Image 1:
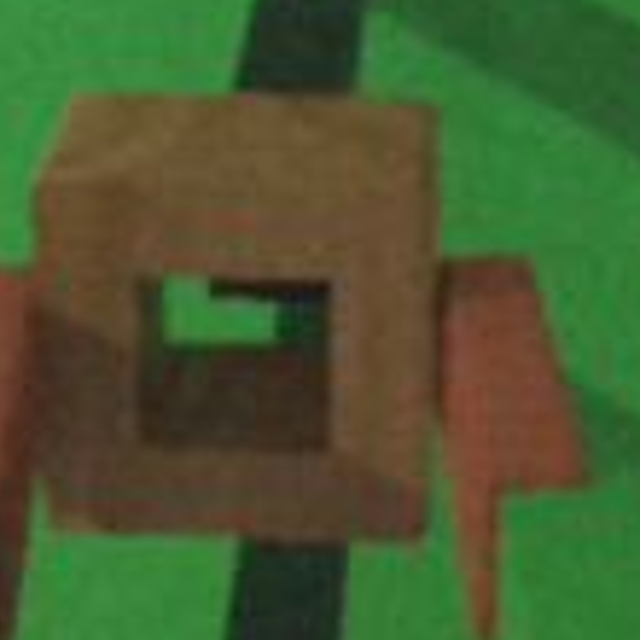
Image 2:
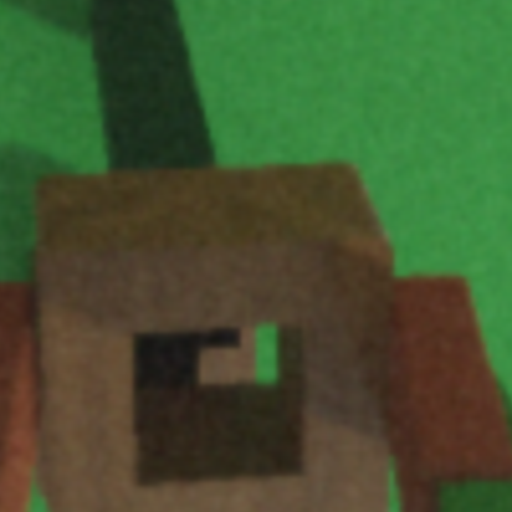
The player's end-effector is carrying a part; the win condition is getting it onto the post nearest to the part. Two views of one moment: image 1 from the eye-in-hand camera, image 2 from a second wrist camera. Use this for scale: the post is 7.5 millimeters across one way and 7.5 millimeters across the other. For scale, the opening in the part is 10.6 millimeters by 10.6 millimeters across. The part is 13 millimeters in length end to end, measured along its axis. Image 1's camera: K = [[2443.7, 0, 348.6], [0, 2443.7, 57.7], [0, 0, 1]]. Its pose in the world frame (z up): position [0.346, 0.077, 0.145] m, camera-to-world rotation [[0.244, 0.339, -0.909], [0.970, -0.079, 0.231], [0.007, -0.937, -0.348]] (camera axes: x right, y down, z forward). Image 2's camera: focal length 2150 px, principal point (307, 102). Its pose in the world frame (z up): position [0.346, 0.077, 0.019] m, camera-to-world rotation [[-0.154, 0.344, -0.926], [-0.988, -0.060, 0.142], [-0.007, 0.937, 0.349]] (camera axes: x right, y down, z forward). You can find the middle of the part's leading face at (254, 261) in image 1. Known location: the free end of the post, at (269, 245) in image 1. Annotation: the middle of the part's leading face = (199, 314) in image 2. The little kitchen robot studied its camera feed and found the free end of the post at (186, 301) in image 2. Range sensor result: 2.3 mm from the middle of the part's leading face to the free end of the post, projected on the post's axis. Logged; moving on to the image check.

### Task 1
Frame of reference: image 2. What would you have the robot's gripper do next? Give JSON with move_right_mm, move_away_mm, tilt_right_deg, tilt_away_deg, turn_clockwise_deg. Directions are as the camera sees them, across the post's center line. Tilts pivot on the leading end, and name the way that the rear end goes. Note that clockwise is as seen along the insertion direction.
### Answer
{"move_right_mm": -0.7, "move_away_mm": -0.1, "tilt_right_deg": 0, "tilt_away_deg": 0, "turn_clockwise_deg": 0}
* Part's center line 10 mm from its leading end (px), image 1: (239, 339)
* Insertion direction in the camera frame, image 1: [0.04, -0.35, 0.94]
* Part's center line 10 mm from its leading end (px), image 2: (214, 382)
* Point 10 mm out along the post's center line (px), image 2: (199, 368)
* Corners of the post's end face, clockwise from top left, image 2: (130, 254), (240, 248), (240, 347), (132, 353)
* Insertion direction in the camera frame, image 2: [-0.14, -0.35, 0.93]
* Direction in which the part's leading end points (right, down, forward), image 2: [-0.14, -0.34, 0.93]
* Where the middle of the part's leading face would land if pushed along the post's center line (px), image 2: (196, 300)
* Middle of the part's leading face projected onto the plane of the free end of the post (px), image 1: (257, 245)
